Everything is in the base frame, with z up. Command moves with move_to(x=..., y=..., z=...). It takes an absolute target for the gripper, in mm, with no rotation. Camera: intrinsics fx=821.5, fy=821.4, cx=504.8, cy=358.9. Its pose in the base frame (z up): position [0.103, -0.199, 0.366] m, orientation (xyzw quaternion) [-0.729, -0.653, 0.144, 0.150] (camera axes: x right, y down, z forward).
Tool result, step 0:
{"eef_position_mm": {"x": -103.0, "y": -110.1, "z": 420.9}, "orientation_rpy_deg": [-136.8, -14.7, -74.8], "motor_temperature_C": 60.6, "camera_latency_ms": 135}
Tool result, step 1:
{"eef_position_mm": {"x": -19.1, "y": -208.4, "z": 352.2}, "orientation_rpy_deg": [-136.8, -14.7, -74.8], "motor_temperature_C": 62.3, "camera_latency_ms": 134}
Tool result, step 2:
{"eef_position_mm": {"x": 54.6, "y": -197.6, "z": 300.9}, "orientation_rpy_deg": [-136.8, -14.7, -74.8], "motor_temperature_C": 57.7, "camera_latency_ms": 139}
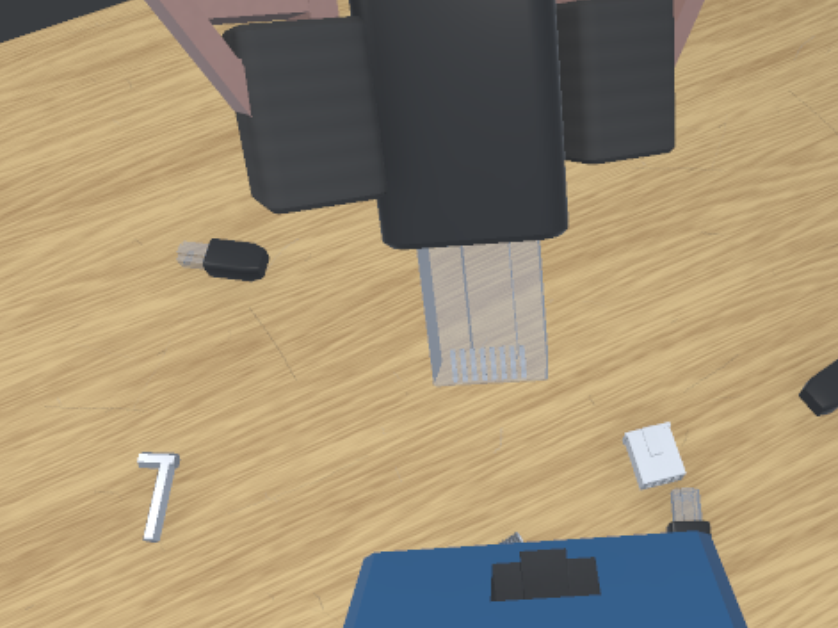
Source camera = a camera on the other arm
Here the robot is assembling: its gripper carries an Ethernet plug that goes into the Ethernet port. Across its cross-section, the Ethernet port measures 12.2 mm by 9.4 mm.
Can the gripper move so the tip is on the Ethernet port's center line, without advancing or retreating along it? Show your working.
Now at {"x": 54.6, "y": -197.6, "z": 300.9}
Move by {"x": 1.2, "y": 3.5, "z": 1.3}
x: 54.6 + 1.2 = 55.8
y: -197.6 + 3.5 = -194.1
z: 300.9 + 1.3 = 302.2
So: move_to(x=55.8, y=-194.1, z=302.2)

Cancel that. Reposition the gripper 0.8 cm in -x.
move_to(x=46.6, y=-197.6, z=300.9)
